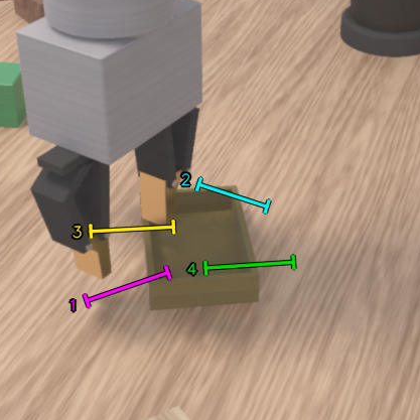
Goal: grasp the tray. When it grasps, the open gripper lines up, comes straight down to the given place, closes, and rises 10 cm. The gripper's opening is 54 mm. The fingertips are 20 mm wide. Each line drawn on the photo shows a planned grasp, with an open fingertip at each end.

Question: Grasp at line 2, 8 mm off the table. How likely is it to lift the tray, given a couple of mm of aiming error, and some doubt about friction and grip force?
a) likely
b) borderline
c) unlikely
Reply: c
